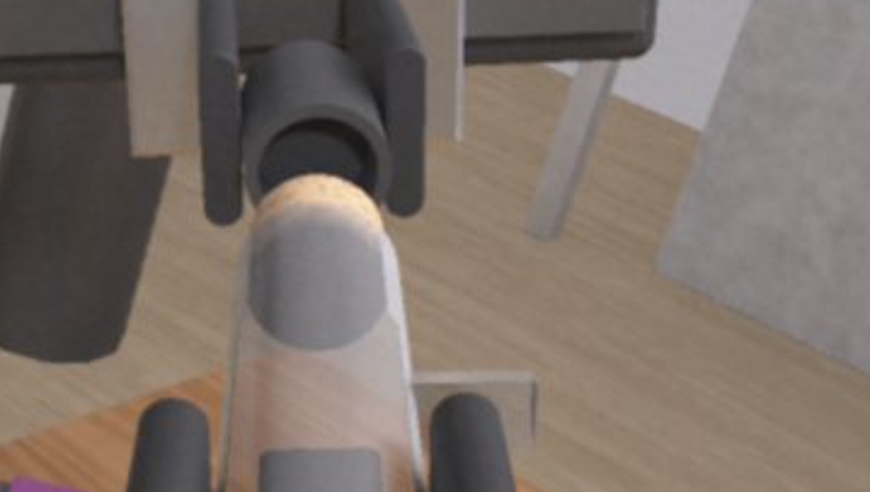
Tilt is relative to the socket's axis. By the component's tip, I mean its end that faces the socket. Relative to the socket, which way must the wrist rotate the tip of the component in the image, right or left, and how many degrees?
Left, 4 degrees
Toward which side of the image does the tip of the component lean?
Right
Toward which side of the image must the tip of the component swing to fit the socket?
Left
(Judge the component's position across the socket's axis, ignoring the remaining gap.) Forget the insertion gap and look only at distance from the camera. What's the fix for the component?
Move it away from the camera.
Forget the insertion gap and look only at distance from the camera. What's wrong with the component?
Too close to the camera.
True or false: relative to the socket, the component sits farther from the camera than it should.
False
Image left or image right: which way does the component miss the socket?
Image left
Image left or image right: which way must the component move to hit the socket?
Image right
